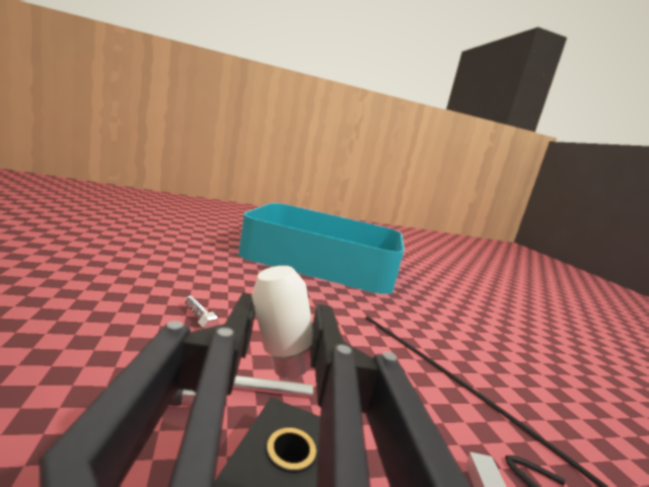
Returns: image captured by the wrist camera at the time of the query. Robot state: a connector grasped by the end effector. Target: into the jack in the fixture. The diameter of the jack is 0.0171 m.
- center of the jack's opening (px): (291, 447)
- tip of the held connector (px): (294, 370)
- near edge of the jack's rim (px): (288, 463)
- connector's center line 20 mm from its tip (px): (286, 328)
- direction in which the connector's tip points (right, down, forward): [0.14, 0.95, 0.28]
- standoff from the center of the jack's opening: 40.7 mm
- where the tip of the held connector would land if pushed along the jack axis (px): (278, 447)
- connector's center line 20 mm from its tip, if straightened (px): (302, 327)
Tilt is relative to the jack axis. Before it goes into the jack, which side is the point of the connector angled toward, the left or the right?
It's angled toward the right.
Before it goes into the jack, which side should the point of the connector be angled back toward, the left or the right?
It should be angled back toward the left.
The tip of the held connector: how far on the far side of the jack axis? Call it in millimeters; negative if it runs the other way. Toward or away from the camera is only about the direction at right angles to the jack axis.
-1.8
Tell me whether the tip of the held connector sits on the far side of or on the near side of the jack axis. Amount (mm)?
1.8 mm to the near side
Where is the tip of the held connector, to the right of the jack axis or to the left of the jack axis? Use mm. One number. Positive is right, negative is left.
-5.9
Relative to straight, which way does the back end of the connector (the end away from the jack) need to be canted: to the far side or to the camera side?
Far side
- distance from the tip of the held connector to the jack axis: 6.2 mm
